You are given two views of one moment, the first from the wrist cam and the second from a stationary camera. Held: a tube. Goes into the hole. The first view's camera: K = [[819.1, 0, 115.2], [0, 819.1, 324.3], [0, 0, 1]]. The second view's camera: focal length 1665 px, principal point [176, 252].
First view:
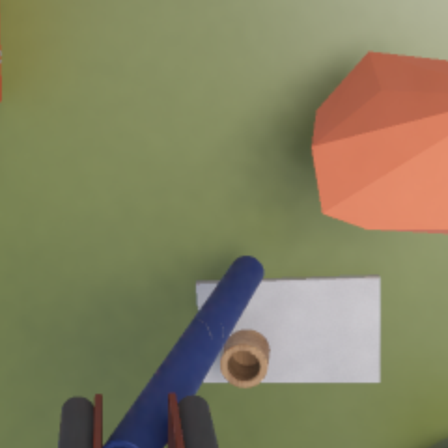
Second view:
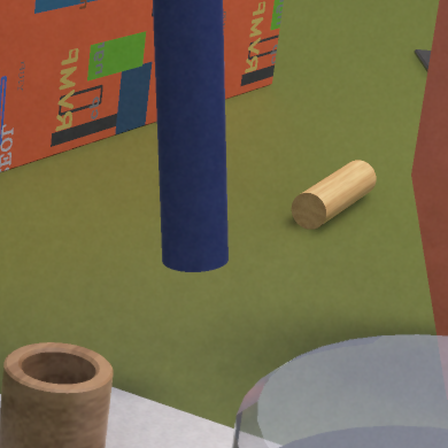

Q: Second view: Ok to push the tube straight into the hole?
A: Not yet. Tilt the tube's back end 8.2 degrees right, pivoting on its tip. Move the tube 22 mm left and 34 mm to the near side. Then slide it straight in.
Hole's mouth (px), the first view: [243, 366]
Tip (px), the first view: [247, 271]
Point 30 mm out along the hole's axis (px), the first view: [235, 400]
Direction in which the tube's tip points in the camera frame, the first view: [0.35, -0.39, 0.85]
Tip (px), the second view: [195, 260]
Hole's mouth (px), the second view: [59, 365]
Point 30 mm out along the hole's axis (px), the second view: [74, 196]
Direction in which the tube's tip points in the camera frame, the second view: [0.03, 0.93, 0.36]
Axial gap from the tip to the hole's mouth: 8 mm
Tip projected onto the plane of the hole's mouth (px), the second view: [190, 297]
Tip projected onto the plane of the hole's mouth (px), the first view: [248, 265]
